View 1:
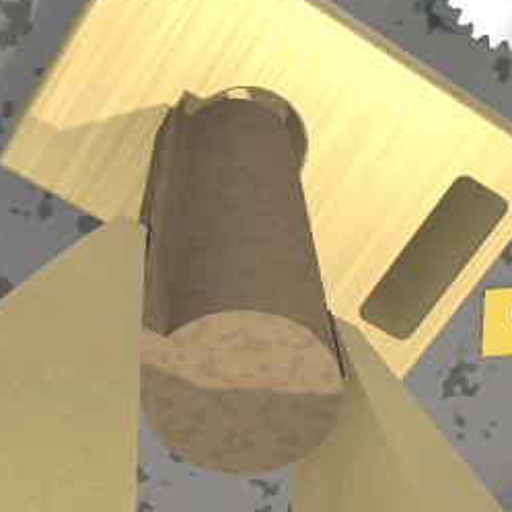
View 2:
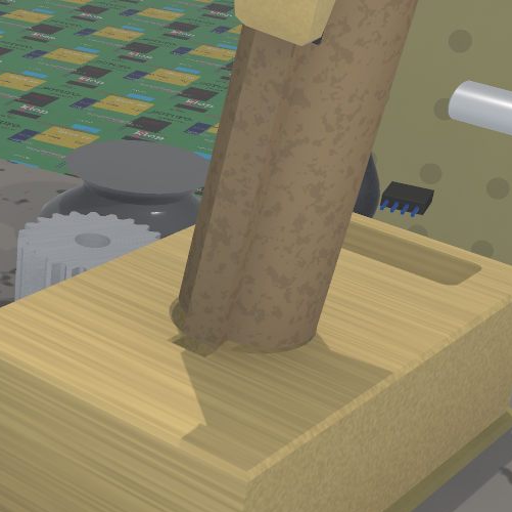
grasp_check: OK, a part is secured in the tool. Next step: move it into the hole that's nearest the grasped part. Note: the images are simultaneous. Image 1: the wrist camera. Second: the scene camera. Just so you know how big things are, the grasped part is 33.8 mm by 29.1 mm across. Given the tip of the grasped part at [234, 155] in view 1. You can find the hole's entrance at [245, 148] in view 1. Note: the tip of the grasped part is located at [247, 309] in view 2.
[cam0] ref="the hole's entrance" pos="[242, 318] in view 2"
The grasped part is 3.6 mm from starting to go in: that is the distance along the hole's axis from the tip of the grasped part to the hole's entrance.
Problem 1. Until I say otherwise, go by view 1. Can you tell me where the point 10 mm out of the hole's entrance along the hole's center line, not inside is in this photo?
[249, 160]

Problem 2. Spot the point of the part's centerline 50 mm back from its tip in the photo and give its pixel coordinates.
[237, 258]

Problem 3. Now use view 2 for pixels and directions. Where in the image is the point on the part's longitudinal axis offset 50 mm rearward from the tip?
[310, 79]

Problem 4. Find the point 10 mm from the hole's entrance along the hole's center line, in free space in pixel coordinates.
[249, 275]

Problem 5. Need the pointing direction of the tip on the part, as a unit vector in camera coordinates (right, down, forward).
[-0.14, 0.81, 0.56]

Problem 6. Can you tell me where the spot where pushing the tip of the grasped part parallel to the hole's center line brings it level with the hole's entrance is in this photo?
[245, 324]

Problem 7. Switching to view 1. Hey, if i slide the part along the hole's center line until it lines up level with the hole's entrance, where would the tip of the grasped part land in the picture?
[233, 150]

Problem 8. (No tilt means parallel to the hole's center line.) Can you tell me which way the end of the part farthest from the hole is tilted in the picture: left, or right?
Left

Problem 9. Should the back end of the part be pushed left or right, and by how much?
Right, 5°

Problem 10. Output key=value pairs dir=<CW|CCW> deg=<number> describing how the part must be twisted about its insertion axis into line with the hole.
dir=CW deg=4

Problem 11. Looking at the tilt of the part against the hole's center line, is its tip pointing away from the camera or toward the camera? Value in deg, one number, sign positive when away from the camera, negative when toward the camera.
-4

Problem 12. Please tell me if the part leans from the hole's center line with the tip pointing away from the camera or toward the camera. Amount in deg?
Toward, 4 deg

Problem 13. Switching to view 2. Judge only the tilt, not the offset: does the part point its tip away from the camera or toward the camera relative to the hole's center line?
Away

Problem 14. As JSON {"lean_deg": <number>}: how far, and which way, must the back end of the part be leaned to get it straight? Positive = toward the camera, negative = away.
{"lean_deg": -3}
